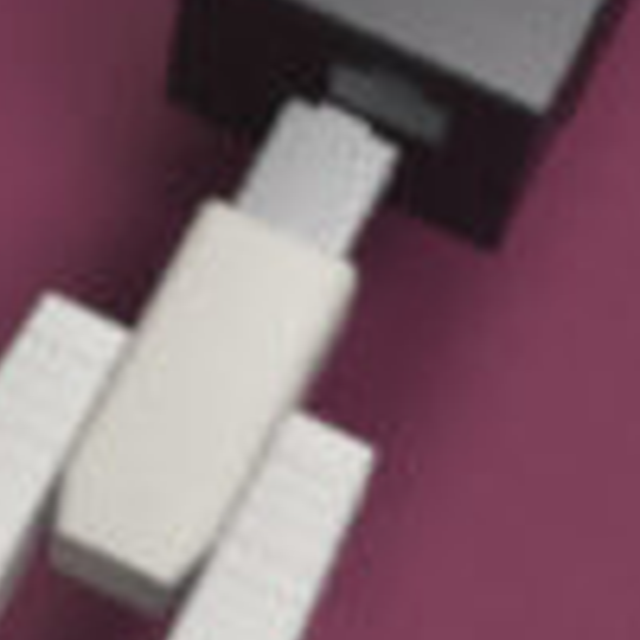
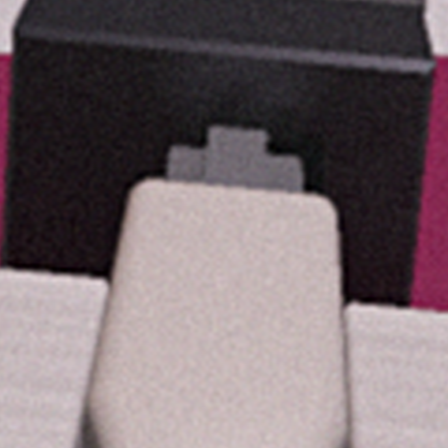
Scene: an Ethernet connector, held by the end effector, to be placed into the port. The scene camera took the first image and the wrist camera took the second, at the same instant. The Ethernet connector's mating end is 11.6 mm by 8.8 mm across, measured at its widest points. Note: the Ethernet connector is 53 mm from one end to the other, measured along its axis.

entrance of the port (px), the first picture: x=389, y=103
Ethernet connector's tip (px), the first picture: x=341, y=137
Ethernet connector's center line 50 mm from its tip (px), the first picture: x=121, y=551
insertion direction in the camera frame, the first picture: [0.45, -0.80, 0.40]
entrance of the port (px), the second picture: x=264, y=164
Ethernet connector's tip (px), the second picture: x=233, y=185
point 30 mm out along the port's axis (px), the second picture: x=257, y=324
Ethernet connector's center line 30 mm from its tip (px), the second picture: x=220, y=358
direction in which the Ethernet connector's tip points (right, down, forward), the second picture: [0.07, -0.19, 0.98]
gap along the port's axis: 5.8 mm
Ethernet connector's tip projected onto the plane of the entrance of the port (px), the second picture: x=235, y=159
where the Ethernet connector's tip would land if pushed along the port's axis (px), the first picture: x=366, y=91

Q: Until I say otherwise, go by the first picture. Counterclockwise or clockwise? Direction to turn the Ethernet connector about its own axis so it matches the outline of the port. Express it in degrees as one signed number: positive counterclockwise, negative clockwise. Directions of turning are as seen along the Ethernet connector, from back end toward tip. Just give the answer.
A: 0.0

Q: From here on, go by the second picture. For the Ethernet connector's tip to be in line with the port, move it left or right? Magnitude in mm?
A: right, 2.6 mm

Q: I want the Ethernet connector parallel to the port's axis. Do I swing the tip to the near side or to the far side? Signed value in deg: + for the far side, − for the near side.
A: 0.1
